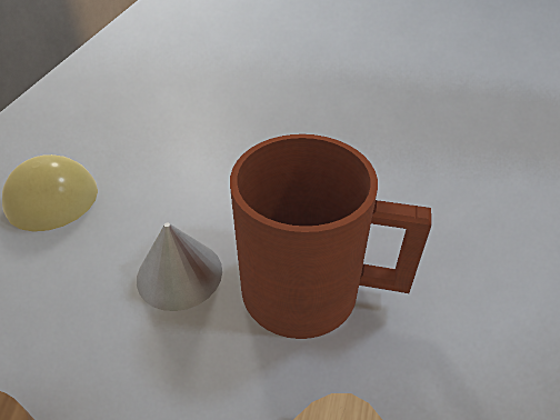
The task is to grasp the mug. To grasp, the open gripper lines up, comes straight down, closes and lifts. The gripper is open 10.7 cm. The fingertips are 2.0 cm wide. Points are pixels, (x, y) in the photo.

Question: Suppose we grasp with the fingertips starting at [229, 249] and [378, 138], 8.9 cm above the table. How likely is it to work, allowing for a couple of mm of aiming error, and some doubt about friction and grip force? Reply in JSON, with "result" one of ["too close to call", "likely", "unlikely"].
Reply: {"result": "too close to call"}
